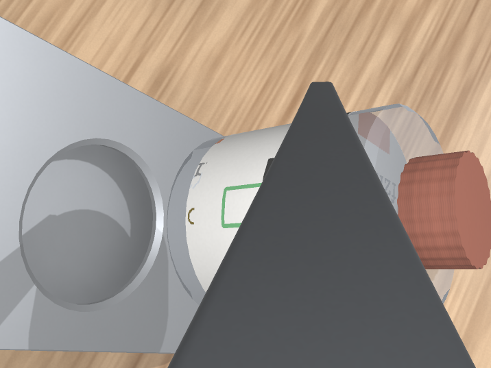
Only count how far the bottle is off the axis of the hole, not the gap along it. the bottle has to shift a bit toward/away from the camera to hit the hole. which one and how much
toward, 2.9 mm

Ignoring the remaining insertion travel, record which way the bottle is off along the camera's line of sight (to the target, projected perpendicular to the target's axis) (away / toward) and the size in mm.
Away, 2.9 mm

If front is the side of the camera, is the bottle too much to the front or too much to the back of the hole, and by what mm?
Too much to the back, 2.9 mm.

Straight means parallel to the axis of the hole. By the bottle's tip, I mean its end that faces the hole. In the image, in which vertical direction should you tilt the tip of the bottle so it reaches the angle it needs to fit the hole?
Up

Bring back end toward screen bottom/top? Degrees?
Toward screen bottom, 6°

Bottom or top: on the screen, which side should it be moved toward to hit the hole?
bottom

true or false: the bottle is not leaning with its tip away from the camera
false

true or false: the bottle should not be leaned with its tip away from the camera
true
